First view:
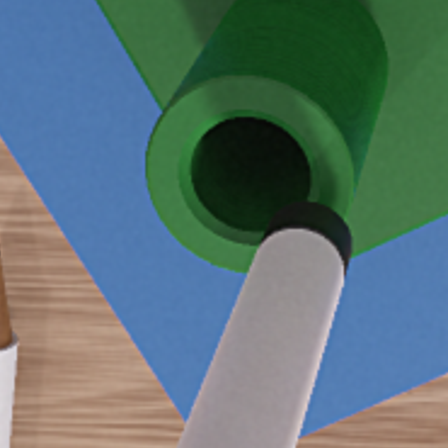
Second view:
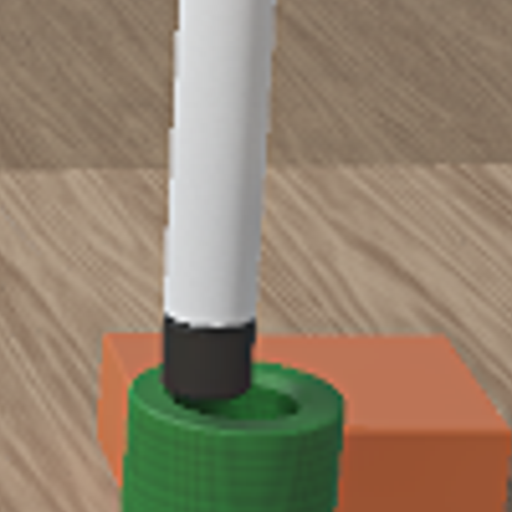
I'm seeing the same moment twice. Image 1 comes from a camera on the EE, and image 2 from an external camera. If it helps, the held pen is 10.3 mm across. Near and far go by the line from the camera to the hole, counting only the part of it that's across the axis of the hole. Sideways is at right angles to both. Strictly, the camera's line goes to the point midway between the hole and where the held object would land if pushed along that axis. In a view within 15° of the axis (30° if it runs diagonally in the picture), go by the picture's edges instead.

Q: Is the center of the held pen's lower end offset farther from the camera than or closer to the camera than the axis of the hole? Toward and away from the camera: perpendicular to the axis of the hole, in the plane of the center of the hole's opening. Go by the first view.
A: Farther
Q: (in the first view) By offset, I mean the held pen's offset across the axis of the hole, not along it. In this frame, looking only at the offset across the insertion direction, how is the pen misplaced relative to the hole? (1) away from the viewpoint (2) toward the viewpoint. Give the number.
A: 1
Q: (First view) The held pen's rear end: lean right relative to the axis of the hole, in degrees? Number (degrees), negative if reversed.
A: -0.2
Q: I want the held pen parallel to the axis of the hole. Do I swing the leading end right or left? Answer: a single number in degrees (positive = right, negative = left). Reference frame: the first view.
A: -0.2
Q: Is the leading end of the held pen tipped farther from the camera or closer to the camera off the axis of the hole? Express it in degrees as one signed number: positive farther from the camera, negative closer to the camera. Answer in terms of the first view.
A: -1.4
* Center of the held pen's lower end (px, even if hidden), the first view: (310, 239)
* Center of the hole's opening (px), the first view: (249, 178)
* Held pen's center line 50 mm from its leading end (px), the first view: (237, 447)
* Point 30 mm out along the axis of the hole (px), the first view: (204, 277)
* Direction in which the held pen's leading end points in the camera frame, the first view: [0.00, -0.50, 0.87]
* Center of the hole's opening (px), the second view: (237, 393)
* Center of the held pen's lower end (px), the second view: (205, 390)
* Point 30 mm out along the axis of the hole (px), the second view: (258, 140)
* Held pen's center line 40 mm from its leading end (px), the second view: (225, 41)
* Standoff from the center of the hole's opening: 3.4 mm
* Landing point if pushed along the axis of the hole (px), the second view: (203, 418)
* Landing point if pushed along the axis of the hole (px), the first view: (313, 228)
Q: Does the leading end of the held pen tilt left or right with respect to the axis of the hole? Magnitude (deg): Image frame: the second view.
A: Right, 1.3°
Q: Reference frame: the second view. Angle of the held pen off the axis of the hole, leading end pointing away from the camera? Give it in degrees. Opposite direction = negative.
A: -0.3
